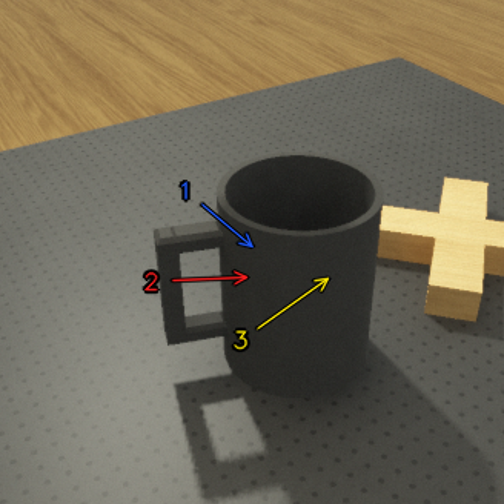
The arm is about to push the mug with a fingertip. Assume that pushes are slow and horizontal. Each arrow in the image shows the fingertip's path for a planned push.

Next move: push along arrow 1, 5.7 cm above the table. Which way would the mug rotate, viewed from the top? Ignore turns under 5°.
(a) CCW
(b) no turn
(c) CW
a
